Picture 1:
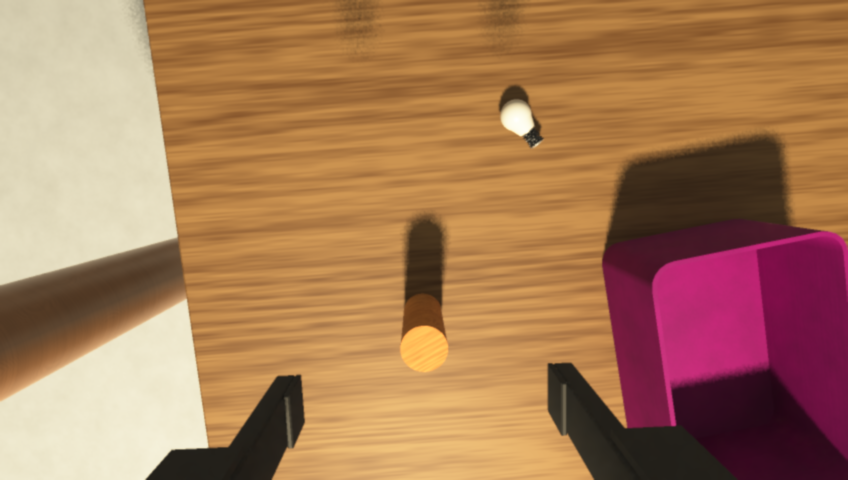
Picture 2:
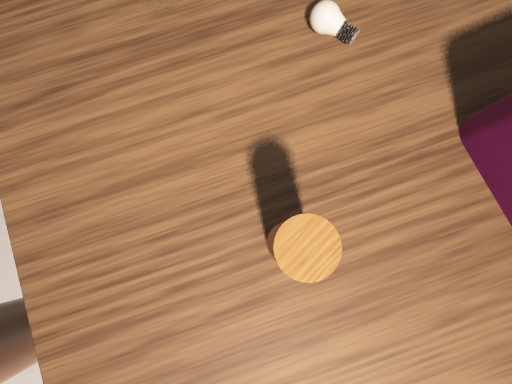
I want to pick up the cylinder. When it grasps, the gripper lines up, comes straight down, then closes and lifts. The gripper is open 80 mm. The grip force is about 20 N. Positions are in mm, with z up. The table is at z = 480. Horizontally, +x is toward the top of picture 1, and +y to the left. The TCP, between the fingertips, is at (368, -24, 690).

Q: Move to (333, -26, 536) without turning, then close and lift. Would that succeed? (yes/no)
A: yes

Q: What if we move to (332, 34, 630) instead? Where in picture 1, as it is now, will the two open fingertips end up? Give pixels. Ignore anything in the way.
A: (209, 414) and (383, 406)

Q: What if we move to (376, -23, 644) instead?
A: (327, 330) and (518, 322)

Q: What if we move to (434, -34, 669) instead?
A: (340, 193) and (567, 184)

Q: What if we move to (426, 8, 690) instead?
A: (195, 222) and (452, 211)

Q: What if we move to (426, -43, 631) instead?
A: (376, 208) and (560, 200)

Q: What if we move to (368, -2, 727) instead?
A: (186, 465) and (502, 450)

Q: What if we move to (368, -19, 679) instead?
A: (298, 383) and (526, 372)
